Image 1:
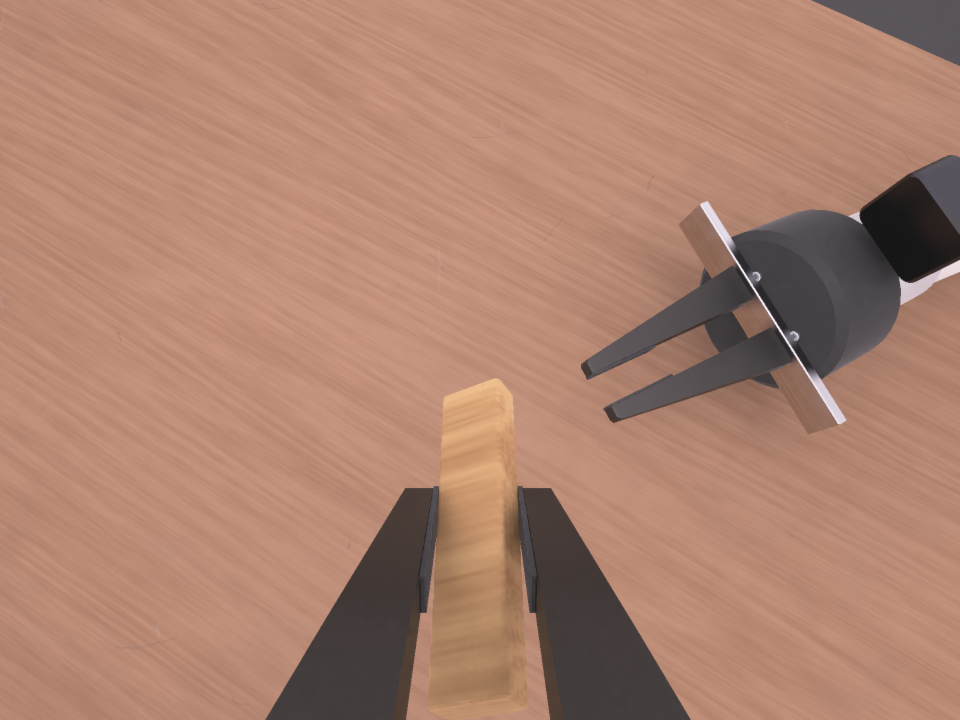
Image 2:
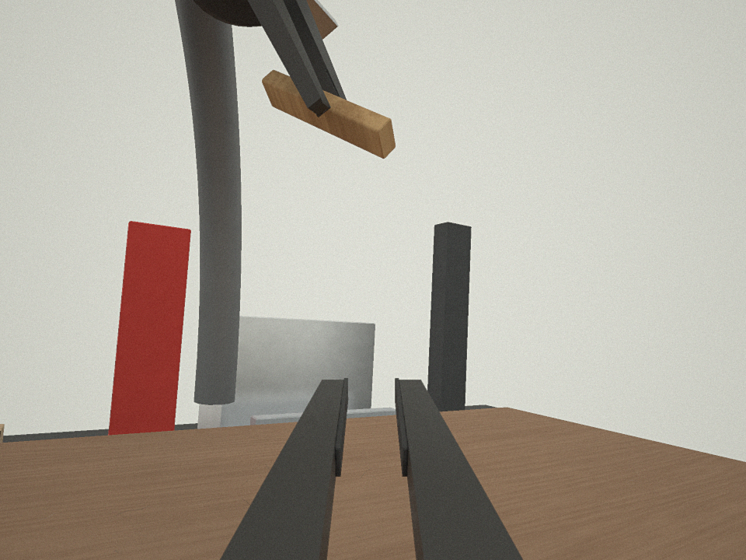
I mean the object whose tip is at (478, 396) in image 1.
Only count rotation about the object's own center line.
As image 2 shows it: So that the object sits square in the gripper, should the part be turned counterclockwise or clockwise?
Counterclockwise
